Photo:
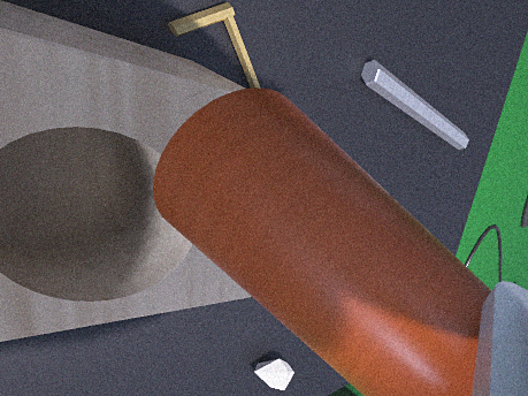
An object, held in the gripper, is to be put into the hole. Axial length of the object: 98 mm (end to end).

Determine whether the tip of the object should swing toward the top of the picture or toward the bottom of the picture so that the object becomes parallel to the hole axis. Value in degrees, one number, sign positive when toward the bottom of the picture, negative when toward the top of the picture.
7

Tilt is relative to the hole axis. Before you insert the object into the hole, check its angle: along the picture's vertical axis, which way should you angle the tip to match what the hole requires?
Down

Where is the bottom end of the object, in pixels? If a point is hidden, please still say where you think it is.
(237, 167)

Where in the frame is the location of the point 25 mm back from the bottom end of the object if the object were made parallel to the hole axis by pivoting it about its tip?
(317, 215)

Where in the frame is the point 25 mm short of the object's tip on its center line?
(324, 247)

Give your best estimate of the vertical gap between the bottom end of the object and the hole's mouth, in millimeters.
12.9

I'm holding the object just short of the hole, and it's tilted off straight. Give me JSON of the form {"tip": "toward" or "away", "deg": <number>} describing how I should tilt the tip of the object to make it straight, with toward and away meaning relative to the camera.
{"tip": "away", "deg": 22}

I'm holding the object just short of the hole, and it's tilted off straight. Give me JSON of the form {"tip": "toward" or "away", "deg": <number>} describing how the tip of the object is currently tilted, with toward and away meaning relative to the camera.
{"tip": "toward", "deg": 22}

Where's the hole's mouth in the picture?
(103, 223)

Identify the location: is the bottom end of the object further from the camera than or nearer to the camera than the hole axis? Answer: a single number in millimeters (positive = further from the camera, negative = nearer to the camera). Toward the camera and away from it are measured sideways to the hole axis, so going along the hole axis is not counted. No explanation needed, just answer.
4.4

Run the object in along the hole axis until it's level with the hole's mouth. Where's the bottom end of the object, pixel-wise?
(200, 144)
